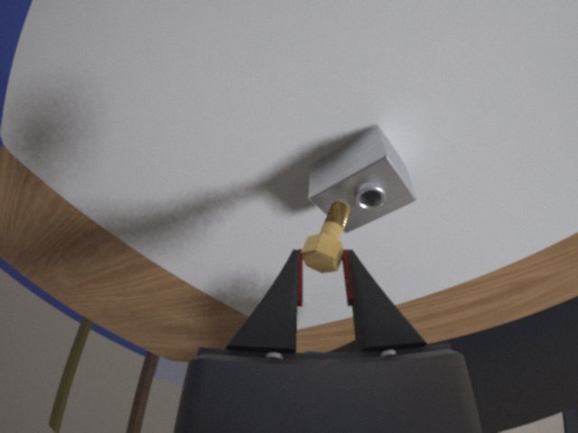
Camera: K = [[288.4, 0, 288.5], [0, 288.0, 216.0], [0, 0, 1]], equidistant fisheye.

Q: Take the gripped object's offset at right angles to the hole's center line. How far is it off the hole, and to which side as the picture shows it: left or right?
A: 15.0 mm to the left

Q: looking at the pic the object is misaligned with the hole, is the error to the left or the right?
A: to the left

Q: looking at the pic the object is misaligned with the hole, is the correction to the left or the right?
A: to the right

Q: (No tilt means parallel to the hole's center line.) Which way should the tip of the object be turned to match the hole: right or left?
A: Left
